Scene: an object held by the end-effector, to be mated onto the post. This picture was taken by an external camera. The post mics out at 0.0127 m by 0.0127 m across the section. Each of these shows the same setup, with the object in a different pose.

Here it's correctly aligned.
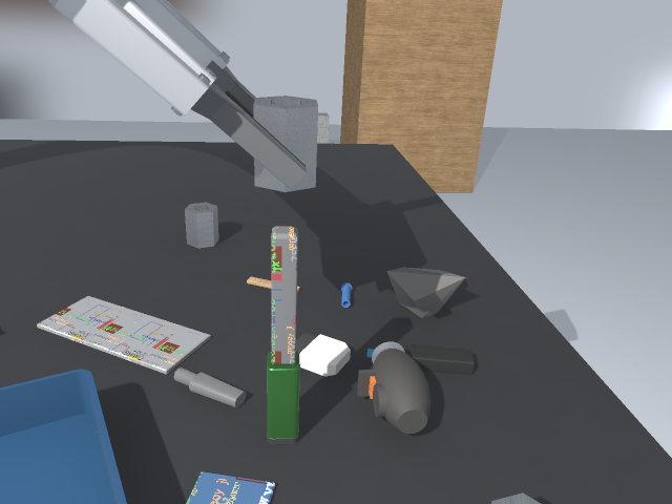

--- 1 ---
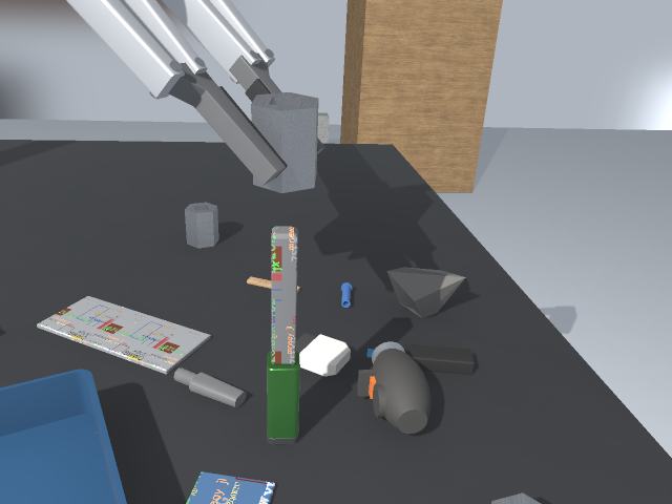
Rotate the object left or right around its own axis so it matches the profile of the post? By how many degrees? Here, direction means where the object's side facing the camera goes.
6° right
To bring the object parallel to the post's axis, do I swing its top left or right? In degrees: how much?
0°
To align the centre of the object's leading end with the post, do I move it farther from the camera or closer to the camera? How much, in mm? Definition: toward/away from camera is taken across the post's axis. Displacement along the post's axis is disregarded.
2.0 mm farther
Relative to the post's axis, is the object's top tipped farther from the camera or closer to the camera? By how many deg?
4° closer
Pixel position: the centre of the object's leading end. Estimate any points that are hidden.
(285, 180)
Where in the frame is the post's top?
(284, 229)

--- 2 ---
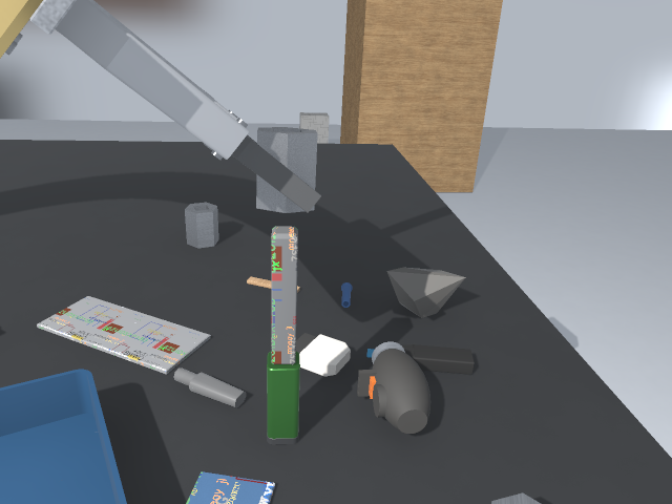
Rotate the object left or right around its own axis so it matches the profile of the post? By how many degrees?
1° left
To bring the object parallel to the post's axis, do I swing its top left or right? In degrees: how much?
1° left
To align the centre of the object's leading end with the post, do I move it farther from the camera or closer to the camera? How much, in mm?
8.2 mm closer
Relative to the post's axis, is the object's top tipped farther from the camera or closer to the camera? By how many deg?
8° farther
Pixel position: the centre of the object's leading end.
(285, 205)
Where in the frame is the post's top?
(284, 229)

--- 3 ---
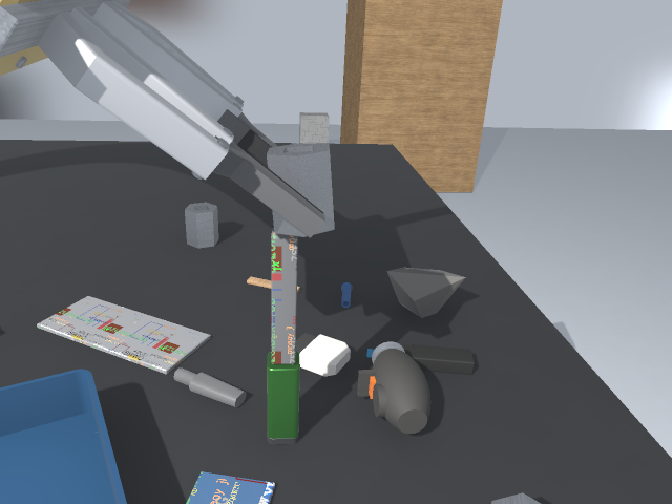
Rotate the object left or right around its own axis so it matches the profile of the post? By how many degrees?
3° right
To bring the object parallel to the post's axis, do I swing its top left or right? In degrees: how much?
6° right
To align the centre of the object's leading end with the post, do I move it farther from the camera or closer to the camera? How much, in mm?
6.9 mm farther
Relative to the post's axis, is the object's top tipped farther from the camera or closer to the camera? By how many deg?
4° farther
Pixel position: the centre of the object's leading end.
(305, 226)
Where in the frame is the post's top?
(284, 229)

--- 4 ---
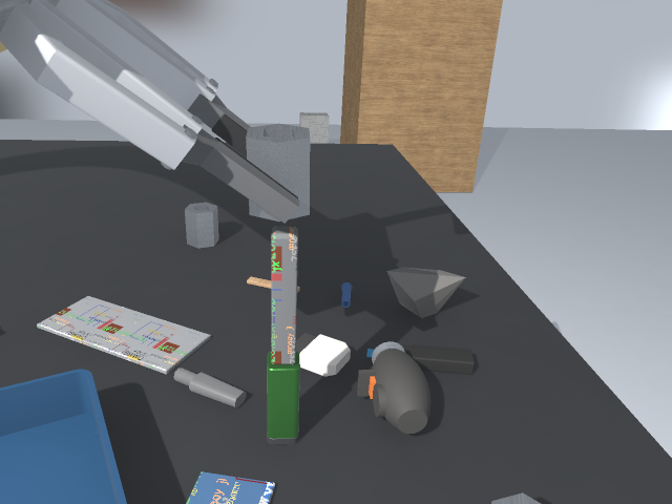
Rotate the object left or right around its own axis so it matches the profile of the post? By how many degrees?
0°
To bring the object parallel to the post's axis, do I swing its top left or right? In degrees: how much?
1° right
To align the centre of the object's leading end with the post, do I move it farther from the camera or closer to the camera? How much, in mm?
1.4 mm farther
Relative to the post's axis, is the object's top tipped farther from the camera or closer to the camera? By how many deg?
2° closer
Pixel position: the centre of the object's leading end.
(279, 208)
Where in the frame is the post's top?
(284, 229)

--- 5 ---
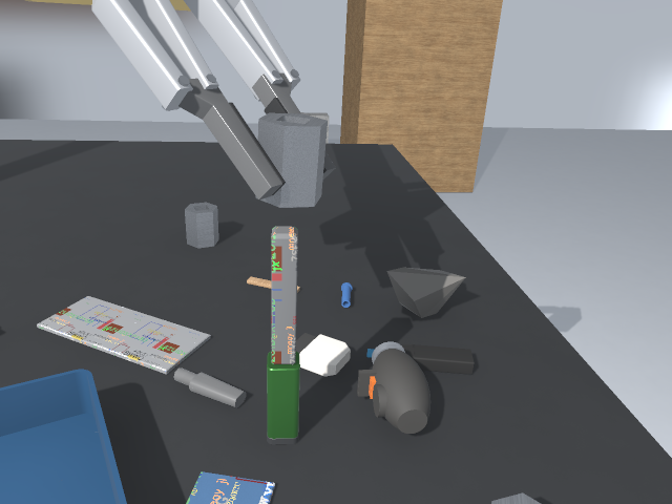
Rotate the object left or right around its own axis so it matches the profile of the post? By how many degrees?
15° right
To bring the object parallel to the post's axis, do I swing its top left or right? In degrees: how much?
3° left
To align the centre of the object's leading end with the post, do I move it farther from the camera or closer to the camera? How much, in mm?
1.9 mm farther
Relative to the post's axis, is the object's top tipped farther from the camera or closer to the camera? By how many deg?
1° farther
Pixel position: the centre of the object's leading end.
(289, 197)
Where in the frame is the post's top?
(284, 229)

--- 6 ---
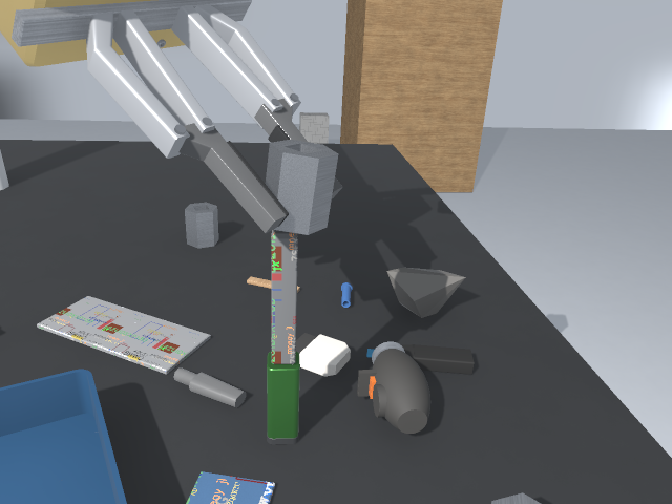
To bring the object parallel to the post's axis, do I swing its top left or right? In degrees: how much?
6° left
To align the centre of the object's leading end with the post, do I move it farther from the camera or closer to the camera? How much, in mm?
0.5 mm farther
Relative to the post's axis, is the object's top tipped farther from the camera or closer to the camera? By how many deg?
1° farther
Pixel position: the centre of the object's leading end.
(294, 222)
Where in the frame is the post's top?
(284, 229)

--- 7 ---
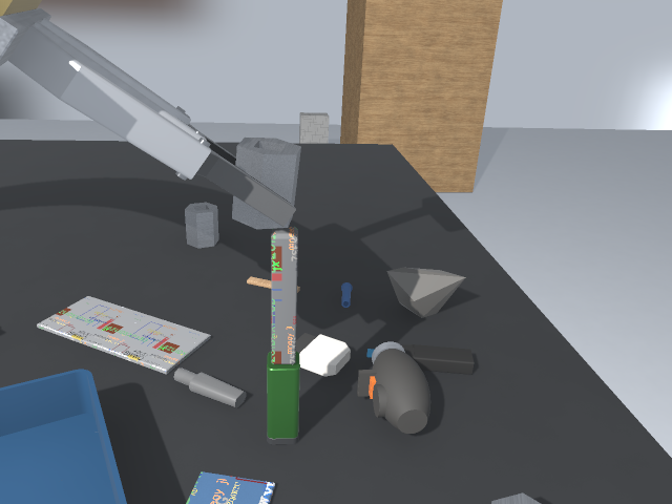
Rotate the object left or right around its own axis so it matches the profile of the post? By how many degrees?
9° right
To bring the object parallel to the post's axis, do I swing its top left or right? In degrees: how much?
6° left
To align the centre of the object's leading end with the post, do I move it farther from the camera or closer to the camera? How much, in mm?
9.2 mm closer
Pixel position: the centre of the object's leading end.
(263, 217)
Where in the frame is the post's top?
(284, 229)
